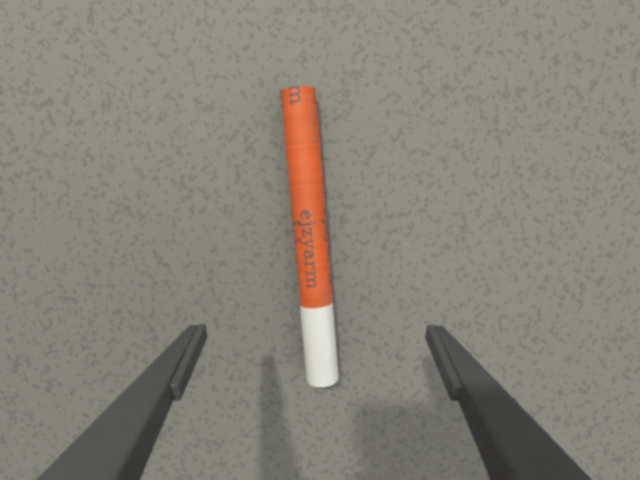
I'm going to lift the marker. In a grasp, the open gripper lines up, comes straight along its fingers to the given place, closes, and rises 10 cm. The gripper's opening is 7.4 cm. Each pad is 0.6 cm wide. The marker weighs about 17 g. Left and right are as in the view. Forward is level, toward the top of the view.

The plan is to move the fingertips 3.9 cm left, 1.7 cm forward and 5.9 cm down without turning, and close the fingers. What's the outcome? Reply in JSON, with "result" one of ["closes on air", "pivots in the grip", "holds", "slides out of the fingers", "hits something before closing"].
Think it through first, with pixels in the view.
Open fingertips: (161, 251) and (313, 251)
Their height above the table: 0.6 cm
Way in: a finger hits the marker at (314, 266).
Answer: {"result": "hits something before closing"}

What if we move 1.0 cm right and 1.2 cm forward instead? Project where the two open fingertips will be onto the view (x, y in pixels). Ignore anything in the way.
(234, 295) and (455, 296)

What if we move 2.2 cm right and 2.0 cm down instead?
(278, 310) and (466, 310)
